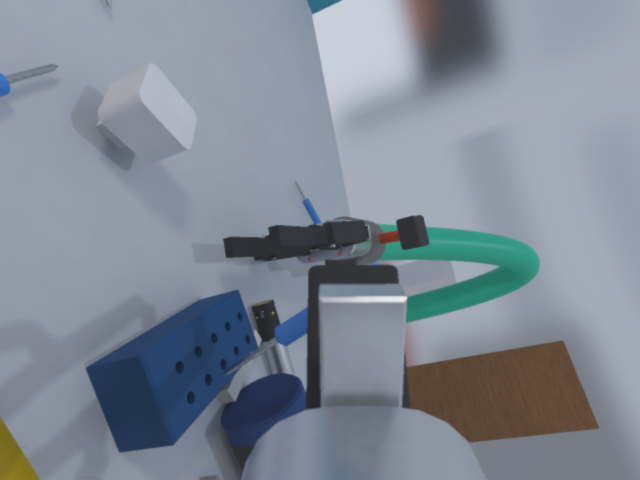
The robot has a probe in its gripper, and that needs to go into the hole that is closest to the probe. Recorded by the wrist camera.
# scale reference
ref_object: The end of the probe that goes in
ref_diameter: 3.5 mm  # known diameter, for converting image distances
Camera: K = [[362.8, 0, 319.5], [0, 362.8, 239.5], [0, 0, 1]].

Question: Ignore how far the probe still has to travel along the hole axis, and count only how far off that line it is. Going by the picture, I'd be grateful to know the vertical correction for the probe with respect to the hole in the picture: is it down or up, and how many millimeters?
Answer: Down, 0.8 mm
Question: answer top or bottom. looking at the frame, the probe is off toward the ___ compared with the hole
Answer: top
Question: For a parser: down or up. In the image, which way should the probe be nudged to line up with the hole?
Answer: down
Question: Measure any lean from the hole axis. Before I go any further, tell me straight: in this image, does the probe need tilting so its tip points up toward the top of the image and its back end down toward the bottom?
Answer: Yes
